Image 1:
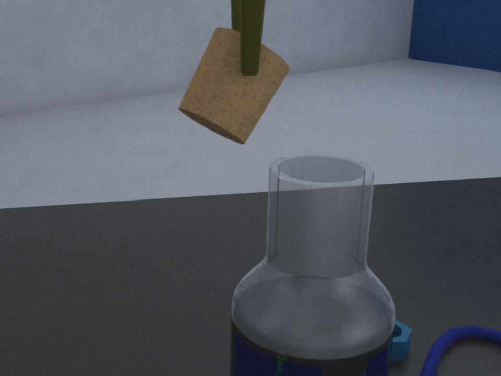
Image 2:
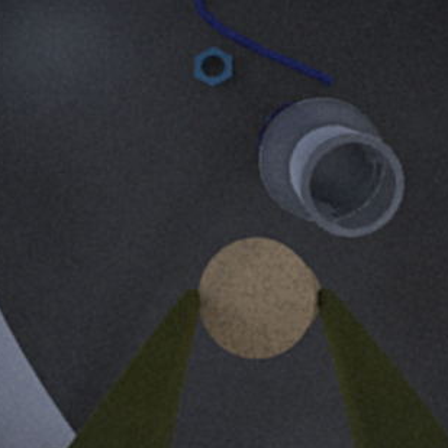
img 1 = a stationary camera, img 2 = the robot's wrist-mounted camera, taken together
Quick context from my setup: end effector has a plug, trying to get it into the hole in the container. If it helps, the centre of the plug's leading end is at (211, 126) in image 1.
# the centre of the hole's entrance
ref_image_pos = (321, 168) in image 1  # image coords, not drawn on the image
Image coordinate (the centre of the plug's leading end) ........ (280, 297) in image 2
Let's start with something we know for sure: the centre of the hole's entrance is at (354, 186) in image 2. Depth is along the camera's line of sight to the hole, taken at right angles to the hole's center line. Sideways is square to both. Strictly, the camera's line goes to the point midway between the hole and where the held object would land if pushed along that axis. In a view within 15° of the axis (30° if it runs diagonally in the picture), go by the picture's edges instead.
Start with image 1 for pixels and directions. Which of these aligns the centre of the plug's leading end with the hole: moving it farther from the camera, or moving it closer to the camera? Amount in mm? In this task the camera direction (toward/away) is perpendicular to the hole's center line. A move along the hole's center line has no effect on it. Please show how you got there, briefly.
Image 1: leading end at (211, 126), hole at (321, 168)
Image 2: leading end at (280, 297), hole at (354, 186)
Let g be the gap along the axis, d the offset away from image 1's camera, and s the offset to the right in image 1
s ≈ -36.5 mm
In image 1 it looks 12.0 mm out along the axis: 0.95 g + 0.3 d + 0.03 s = 12.0
In image 2 it looks 5.4 mm out along the axis: 0.35 g - 0.82 d - 0.46 s = 5.4
Solving: g = 8.3 mm, d = 17.4 mm
So: Closer, 17.4 mm
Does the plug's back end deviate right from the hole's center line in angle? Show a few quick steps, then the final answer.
Leading end at (211, 126)
20 mm back along its center line: (239, 74)
If it were straight, that would be at (211, 67)
The difference has a component of 26.0 px right
At about 2.99 px/mm, that's 26.0 / 2.99 = 8.7 mm
Its back end leans asin(8.7 / 20) = 26° that way, so its leading end points left
So: Yes
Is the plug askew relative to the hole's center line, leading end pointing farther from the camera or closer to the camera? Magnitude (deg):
Closer, 23 degrees
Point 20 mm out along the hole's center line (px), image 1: (325, 106)
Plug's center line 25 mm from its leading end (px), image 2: (258, 298)
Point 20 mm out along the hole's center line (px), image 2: (374, 205)
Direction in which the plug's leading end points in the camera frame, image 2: [0.31, -0.02, 0.95]
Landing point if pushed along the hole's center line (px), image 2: (279, 284)
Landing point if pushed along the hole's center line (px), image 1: (211, 149)
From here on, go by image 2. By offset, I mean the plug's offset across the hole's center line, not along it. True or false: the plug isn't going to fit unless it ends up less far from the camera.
True
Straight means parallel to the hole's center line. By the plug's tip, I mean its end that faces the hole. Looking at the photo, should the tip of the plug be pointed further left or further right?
It should be pointed further left.
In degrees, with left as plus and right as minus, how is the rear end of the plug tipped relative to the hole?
+3°
